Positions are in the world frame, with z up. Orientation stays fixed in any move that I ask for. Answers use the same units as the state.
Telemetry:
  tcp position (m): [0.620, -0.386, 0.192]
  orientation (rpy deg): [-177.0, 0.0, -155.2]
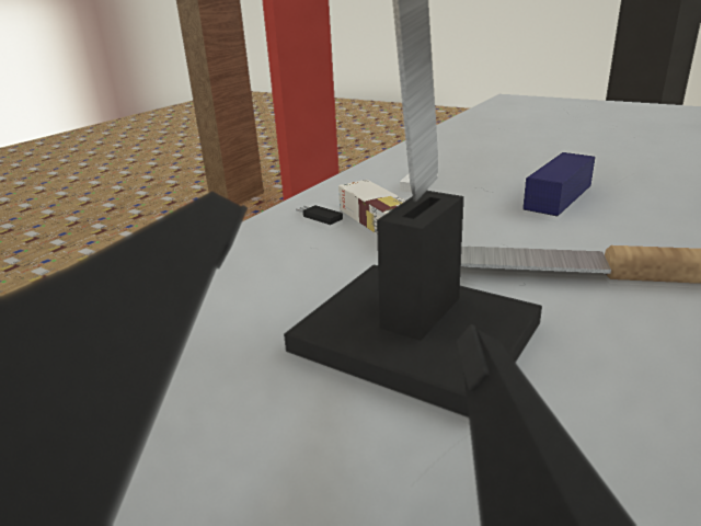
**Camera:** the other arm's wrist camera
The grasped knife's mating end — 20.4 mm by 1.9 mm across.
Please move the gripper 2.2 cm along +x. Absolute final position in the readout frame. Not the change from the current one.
[0.642, -0.386, 0.192]

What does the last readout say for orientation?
[-177.0, 0.0, -155.2]
